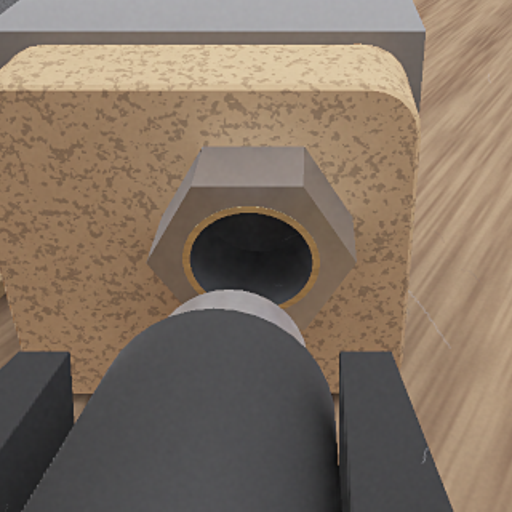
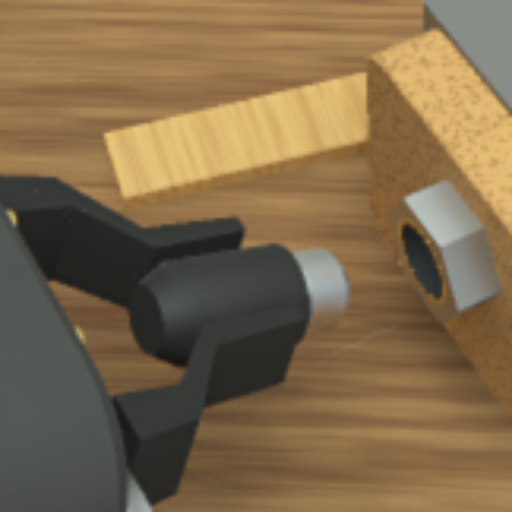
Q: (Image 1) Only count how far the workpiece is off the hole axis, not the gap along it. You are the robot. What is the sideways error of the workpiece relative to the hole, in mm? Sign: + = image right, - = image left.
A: -1 mm

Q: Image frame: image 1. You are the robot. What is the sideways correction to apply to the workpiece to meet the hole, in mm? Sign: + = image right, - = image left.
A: +1 mm

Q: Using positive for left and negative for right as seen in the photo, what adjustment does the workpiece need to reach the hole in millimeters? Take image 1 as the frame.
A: -1 mm

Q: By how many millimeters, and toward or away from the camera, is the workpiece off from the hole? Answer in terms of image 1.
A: 5 mm toward the camera.

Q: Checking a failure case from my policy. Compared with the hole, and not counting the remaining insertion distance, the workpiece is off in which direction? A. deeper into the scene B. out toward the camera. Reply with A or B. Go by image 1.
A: B

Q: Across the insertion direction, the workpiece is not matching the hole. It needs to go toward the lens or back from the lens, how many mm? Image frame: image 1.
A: Back from the lens, 5 mm.

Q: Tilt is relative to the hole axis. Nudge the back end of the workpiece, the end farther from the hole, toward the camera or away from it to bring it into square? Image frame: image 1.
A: Away from it

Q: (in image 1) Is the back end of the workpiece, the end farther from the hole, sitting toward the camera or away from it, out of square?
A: Toward the camera

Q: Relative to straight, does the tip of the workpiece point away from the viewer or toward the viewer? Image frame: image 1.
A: away

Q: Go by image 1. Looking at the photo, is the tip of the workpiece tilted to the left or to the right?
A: To the right.
